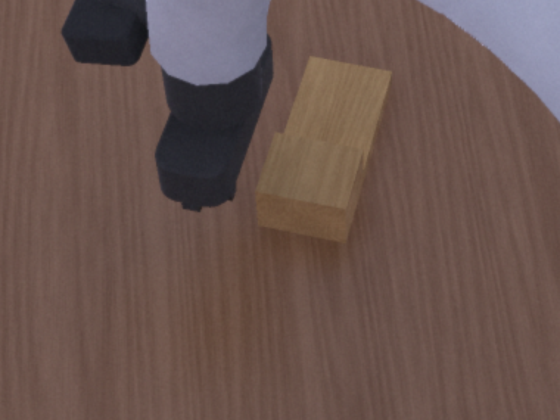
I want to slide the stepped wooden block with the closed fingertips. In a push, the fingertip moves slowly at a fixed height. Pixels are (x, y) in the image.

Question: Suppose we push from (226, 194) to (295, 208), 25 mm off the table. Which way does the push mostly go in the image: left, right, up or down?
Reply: right

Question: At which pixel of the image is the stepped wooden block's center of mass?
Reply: (321, 158)

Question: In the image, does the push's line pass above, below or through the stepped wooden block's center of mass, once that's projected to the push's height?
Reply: Below it

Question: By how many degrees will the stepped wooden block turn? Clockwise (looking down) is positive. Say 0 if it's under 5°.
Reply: -20
